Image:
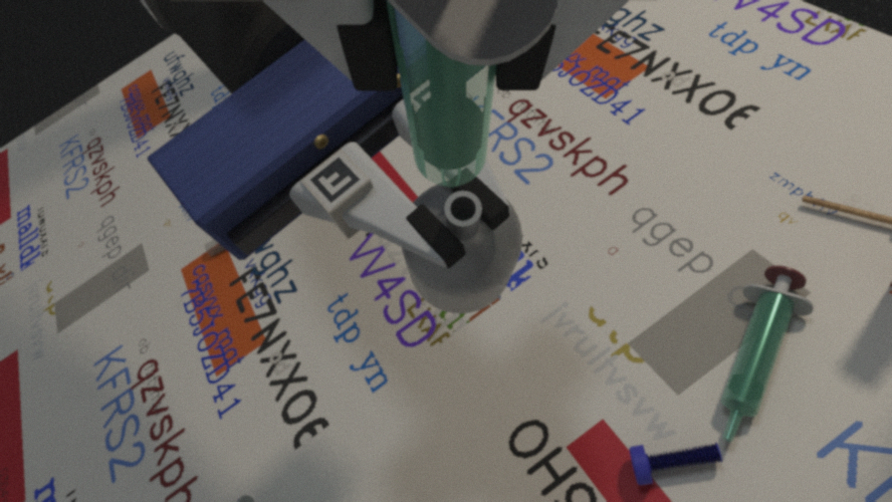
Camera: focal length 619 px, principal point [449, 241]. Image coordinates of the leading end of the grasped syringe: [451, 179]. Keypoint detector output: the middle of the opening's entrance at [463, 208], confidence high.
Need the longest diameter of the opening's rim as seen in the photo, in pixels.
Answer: 26 px
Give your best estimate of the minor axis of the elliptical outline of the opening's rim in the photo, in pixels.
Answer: 24 px
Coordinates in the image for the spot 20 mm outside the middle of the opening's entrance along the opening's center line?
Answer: [464, 185]
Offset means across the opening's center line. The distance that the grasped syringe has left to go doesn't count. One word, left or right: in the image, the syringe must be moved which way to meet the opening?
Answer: right
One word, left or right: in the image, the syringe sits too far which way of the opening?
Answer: left
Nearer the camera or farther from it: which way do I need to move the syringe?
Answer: Nearer the camera.
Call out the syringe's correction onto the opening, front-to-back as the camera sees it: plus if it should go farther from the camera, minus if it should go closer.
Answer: -2.0 mm
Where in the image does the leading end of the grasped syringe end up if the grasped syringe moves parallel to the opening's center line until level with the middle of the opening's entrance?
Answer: [451, 201]
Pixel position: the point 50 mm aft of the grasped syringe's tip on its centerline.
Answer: [448, 87]
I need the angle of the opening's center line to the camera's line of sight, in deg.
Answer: 18°
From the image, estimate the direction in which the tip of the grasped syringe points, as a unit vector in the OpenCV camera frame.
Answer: [0.01, 0.26, 0.97]
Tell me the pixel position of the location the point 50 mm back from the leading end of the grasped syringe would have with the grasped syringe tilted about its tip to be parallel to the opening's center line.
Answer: [450, 88]
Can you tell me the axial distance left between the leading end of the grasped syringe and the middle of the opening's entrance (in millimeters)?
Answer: 19.0 mm
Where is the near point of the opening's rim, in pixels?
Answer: [462, 220]
